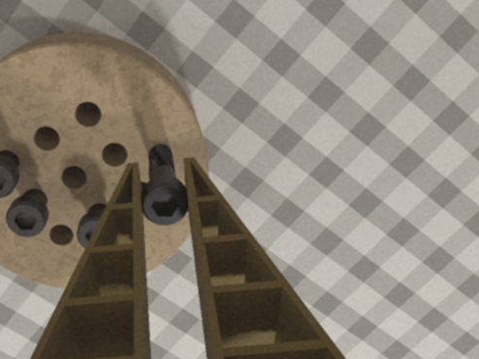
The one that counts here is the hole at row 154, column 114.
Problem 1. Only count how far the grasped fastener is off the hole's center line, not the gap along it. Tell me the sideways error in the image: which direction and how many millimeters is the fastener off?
Right, 14.6 mm
